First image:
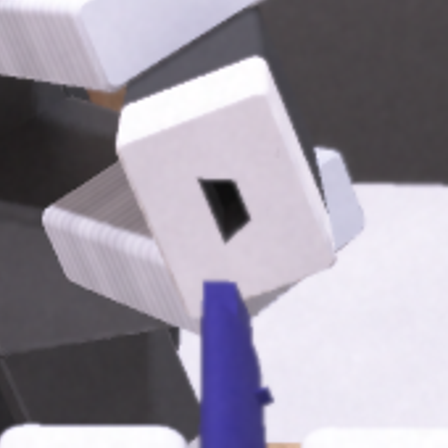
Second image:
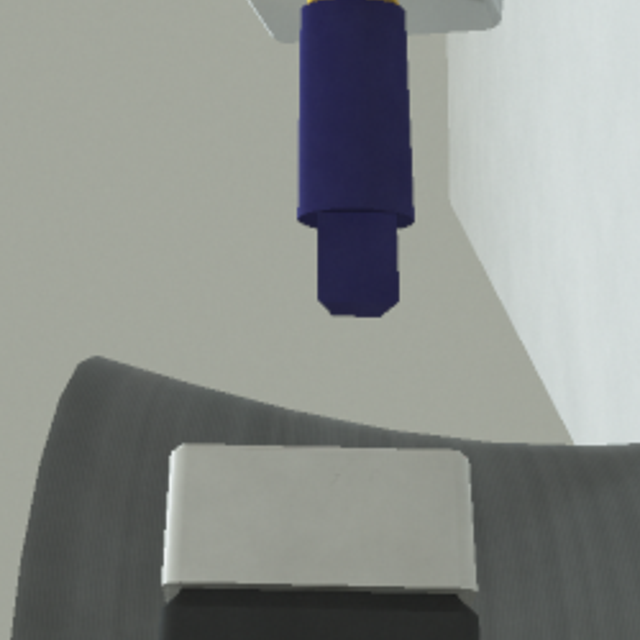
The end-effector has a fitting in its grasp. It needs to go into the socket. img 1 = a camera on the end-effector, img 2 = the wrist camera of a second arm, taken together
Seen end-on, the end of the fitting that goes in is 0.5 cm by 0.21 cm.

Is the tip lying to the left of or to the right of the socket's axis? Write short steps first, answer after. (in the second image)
Tip at [357, 309], socket at [316, 482]
Gap along the axis ≈ 10.3 mm
Pushed straight in, it lands at [359, 478]
Its miss has a component of 42.9 px to the right
Scale that way ≈ 17.64 px/mm
Offset = 42.9 / 17.64 = 2.4 mm
=> right
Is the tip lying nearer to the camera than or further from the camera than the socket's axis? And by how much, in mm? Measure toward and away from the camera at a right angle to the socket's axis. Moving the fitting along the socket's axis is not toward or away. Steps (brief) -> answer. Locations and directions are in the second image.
The second image: tip at [357, 309], socket at [316, 482]
The first image: tip at [229, 304], socket at [227, 205]
Let g be the gap along the axis, d the offset away from the second image's camera, and s the offset to the right in the second image
s ≈ 2.4 mm
In the second image it looks 10.1 mm out along the axis: 0.95 g - 0.31 d + 0.01 s = 10.1
In the first image it looks -0.1 mm across the axis (right is positive): 0.95 d + 0.3 s = -0.1
Solving: g = 10.3 mm, d = -0.9 mm
=> nearer, 0.9 mm
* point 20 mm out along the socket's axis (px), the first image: [231, 344]
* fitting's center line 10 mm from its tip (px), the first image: [232, 385]
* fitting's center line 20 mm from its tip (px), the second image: [353, 45]
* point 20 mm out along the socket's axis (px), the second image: [318, 179]
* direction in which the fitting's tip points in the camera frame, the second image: [-0.02, 0.82, -0.57]
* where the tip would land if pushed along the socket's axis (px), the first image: [227, 237]
